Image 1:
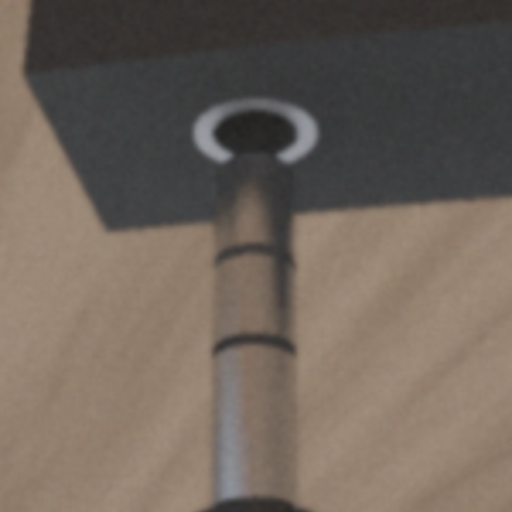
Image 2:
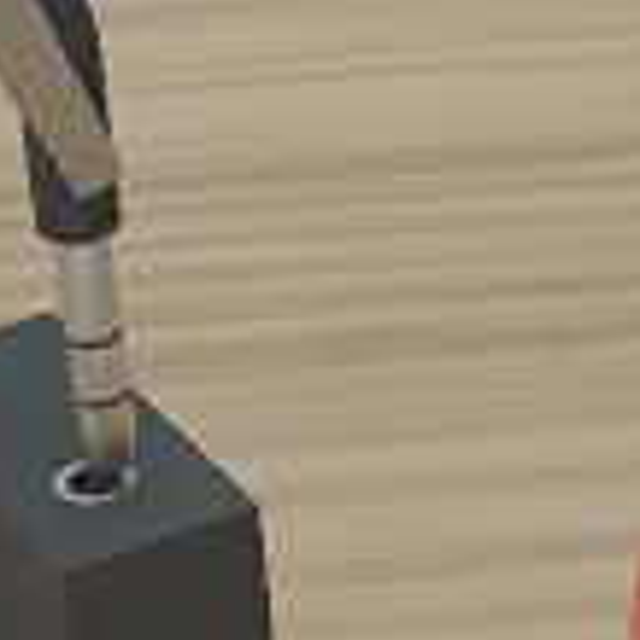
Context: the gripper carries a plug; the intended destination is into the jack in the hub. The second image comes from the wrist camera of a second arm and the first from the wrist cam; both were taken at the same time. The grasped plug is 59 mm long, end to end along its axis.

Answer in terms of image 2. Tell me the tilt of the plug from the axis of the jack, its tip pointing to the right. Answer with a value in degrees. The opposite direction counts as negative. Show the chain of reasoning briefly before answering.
Tip at (112, 464)
50 mm back along its center line: (56, 53)
If it were straight, that would be at (56, 53)
The difference has a component of 0.0 px to the right
At about 9.64 px/mm, that's 0.0 / 9.64 = 0.0 mm
Its back end leans asin(0.0 / 50) = 0° that way
Final answer: 0

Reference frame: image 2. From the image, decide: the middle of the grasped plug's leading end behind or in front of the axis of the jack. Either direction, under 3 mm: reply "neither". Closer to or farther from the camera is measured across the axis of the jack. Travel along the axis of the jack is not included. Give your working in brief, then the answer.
Image 2: tip at (112, 464), jack at (95, 480)
Image 1: tip at (254, 165), jack at (255, 133)
Let g be the gap along the axis, d the offset away from image 2's camera, and s the offset to the right in image 2
s ≈ 2.1 mm
In image 2 it looks 1.5 mm out along the axis: 0.86 g + 0.5 d = 1.5
In image 1 it looks -0.1 mm across the axis (right is positive): 0.98 d - 0.18 s = -0.1
Solving: g = 1.6 mm, d = 0.3 mm
Final answer: neither

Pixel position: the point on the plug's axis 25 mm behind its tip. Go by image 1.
(254, 458)

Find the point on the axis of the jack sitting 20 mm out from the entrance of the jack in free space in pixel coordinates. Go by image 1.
(255, 362)

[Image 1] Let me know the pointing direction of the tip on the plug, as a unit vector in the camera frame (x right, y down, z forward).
[0.00, -0.93, 0.36]

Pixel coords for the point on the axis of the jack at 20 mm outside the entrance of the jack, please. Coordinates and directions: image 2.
(73, 324)

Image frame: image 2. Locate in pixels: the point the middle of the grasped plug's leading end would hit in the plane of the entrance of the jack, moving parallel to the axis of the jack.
(113, 476)

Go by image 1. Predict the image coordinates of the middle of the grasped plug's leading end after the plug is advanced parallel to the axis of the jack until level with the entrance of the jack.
(254, 148)

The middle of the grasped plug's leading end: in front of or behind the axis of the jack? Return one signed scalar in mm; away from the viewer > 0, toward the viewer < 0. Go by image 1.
2.1

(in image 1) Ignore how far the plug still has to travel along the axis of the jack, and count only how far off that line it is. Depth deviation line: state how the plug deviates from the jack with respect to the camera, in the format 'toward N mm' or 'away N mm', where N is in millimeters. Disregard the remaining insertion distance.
away 2.1 mm
